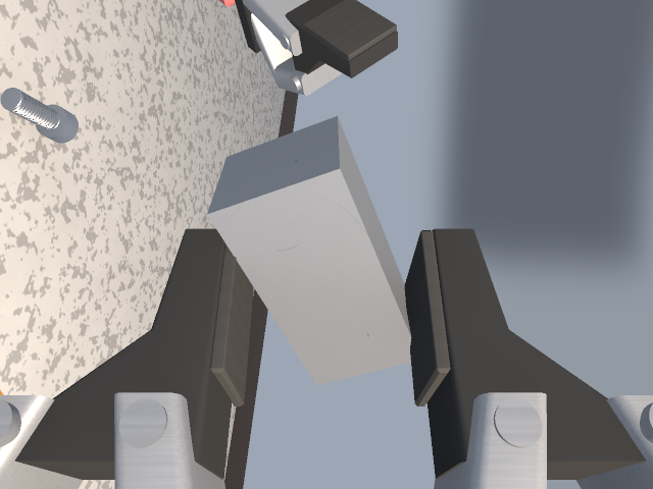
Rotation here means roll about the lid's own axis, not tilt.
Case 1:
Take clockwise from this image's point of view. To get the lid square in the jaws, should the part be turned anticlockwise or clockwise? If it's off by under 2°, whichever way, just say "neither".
clockwise
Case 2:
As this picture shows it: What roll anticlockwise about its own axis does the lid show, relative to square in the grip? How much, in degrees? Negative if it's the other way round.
21
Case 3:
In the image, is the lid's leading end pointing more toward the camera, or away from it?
away
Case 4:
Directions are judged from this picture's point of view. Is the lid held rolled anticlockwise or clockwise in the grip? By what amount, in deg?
anticlockwise, 21°
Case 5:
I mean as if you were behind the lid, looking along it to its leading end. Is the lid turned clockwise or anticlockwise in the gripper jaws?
anticlockwise
